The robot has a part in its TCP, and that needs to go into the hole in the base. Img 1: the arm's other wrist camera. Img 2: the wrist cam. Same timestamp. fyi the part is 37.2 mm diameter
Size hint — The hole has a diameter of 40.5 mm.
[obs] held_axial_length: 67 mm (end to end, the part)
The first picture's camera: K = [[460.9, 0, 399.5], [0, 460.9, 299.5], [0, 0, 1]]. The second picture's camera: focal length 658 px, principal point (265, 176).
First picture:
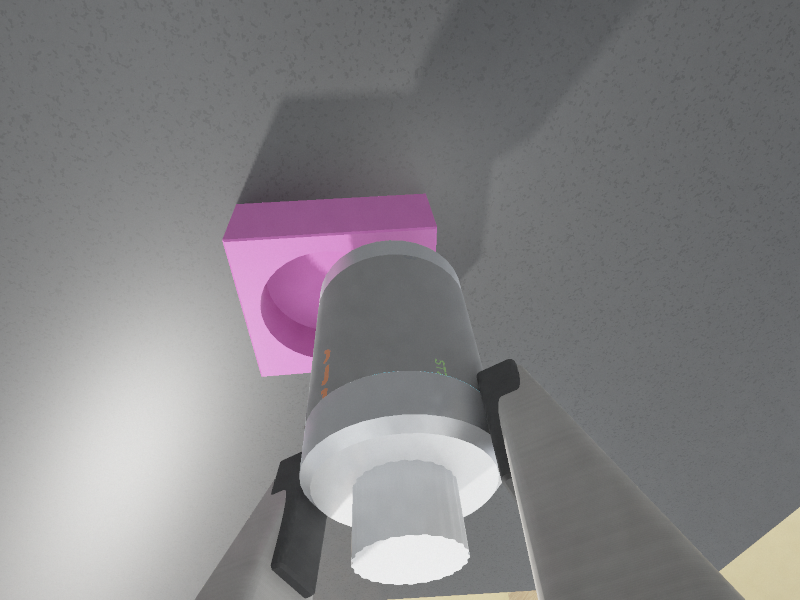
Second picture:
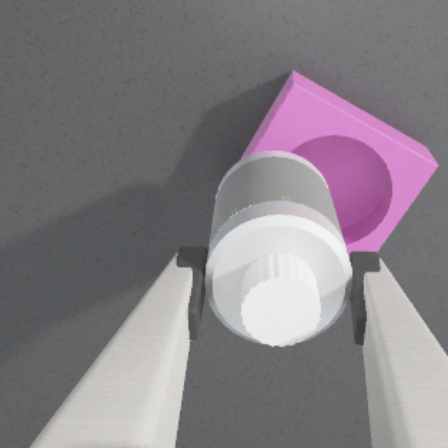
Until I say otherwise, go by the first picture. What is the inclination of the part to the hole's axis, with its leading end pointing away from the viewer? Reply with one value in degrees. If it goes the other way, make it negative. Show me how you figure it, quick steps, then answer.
If it were straight, the part would be seen about 38° from end-on
It's seen about 39° from end-on
Its rear end leans 39 - 38 = 1° away from the viewer, so its leading end points toward the viewer
Final answer: -1

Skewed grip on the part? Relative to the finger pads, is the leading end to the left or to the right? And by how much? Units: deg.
3 deg right

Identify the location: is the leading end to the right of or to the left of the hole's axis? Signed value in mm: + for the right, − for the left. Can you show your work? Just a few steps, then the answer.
Leading end at (390, 295), hole at (331, 310)
Gap along the axis ≈ 8.4 mm
Pushed straight in, it lands at (388, 277)
Its miss has a component of 58.4 px to the right
Scale that way ≈ 3.48 px/mm
Offset = 58.4 / 3.48 = 16.8 mm
Final answer: 16.8

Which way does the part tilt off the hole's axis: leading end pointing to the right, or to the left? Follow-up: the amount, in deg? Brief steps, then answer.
Leading end at (390, 295)
50 mm back along its center line: (403, 464)
If it were straight, that would be at (414, 460)
The difference has a component of 11.0 px to the left
At about 5.42 px/mm, that's 11.0 / 5.42 = 2.0 mm
Its rear end leans asin(2.0 / 50) = 2° that way, so its leading end points to the right
Final answer: 2 deg right

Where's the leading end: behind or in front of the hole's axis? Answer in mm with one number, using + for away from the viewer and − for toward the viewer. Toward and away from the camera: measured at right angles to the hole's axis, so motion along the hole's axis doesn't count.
-10.6

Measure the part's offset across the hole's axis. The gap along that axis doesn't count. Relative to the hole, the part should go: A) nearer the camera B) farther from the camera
B
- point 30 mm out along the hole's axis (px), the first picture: (329, 387)
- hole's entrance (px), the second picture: (332, 192)
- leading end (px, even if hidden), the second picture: (273, 202)
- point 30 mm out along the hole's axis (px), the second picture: (339, 229)
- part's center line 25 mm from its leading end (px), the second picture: (275, 235)
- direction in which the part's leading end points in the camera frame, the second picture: [-0.02, -0.34, 0.94]
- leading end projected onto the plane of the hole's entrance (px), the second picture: (273, 193)
